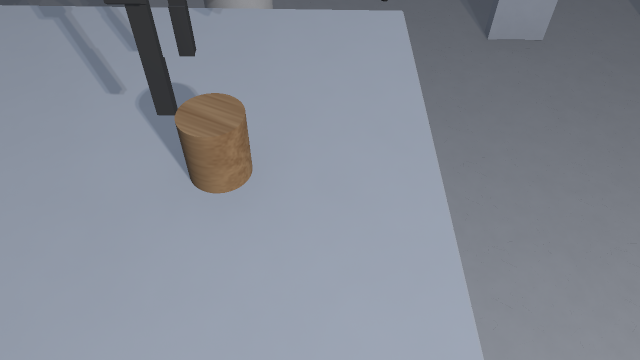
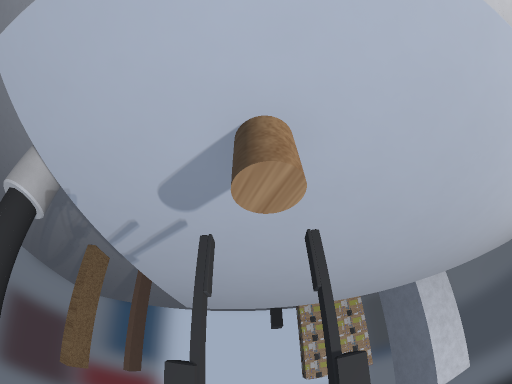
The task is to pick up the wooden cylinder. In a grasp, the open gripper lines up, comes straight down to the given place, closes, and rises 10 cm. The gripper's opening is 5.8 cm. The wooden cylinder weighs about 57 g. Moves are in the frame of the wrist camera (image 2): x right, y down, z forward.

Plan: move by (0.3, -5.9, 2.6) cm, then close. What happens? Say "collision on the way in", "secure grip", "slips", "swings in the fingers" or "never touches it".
secure grip
